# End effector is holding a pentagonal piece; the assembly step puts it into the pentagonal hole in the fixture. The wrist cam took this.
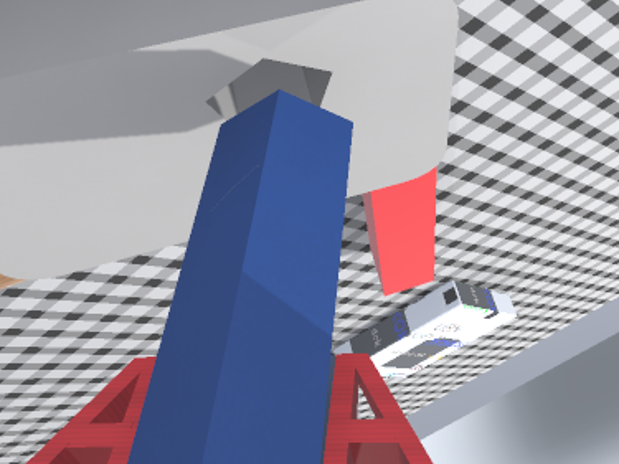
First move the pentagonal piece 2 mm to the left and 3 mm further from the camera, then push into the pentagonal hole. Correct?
Not yet. Tilt the pentagonal piece's tail end 18 deg to the right and 10 deg further from the camera, pivoting on its tip. Then make that move, and guide it straight in.
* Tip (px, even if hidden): [291, 133]
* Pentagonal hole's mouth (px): [273, 98]
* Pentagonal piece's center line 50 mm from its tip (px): [241, 412]
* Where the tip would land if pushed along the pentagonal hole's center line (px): [279, 86]
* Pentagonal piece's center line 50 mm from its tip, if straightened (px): [359, 412]
